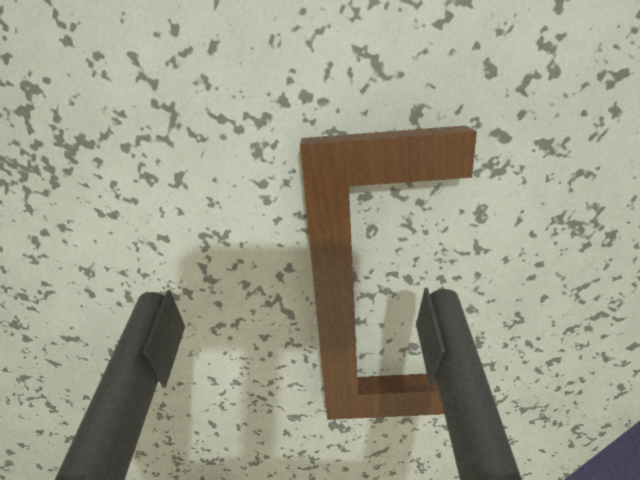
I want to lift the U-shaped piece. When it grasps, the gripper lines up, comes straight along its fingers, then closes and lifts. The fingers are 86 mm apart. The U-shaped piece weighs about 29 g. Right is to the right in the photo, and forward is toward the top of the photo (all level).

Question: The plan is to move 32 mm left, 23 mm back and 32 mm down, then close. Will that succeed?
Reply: No

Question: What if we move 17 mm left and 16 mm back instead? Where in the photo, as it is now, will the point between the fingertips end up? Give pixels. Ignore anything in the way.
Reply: [253, 343]

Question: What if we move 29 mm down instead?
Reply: [302, 266]

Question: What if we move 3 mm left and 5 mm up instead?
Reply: [289, 315]
